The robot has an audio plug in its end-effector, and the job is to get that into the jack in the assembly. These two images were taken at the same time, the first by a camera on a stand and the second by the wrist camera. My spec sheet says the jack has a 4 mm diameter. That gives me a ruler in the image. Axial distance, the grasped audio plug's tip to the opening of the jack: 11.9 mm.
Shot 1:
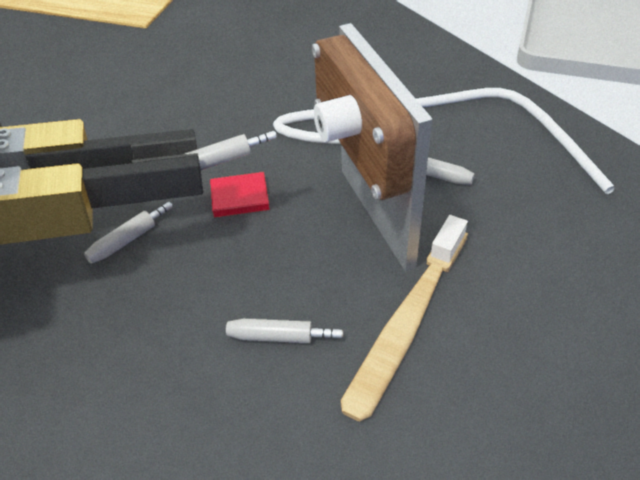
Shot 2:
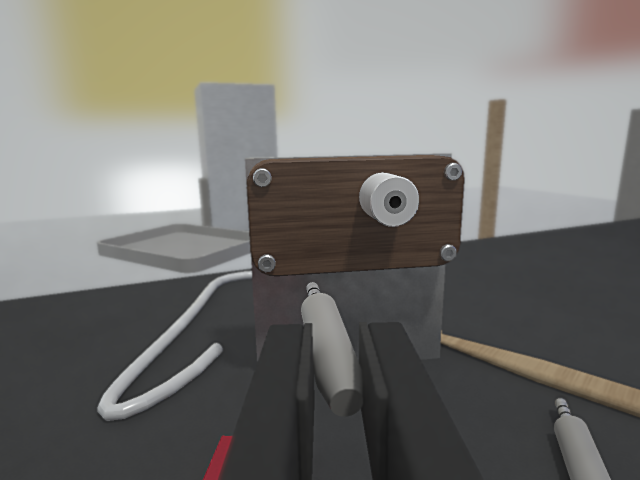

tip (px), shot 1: [275, 134]
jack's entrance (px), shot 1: [320, 123]
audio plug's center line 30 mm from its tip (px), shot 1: [213, 155]
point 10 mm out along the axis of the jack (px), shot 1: [297, 129]
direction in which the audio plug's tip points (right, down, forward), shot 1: [0.93, -0.34, 0.16]
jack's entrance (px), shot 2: [395, 202]
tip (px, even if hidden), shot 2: [312, 287]
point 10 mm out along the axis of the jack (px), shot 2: [406, 206]
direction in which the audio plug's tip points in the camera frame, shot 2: [-0.14, -0.32, 0.94]
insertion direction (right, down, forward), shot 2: [-0.14, -0.24, 0.96]
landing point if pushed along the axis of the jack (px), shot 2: [307, 274]
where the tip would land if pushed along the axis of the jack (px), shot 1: [300, 128]

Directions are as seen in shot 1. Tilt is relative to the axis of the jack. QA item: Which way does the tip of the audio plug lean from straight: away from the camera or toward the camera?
The tip leans 3° toward the camera.

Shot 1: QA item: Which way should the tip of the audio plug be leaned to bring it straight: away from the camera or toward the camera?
The tip should be leaned 3° away from the camera.

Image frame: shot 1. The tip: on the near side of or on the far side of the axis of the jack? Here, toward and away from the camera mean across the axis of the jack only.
far side

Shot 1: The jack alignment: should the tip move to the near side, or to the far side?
near side

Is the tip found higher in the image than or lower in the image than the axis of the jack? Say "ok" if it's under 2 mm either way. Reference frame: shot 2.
lower

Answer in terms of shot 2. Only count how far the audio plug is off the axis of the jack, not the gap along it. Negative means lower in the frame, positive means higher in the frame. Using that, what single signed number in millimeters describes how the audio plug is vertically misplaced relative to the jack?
-22.7 mm
